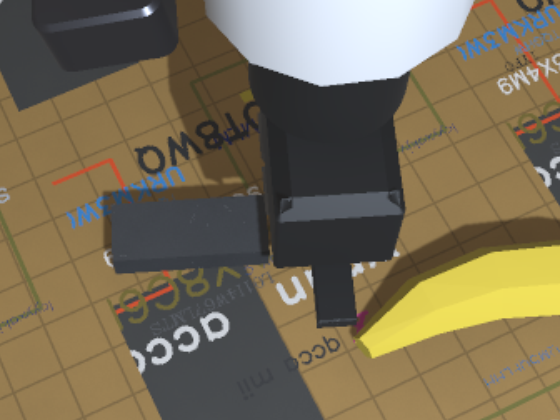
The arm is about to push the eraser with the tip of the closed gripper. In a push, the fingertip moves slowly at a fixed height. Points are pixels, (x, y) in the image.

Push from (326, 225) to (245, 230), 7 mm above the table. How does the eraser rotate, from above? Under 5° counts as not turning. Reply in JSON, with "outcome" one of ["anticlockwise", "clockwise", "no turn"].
{"outcome": "no turn"}
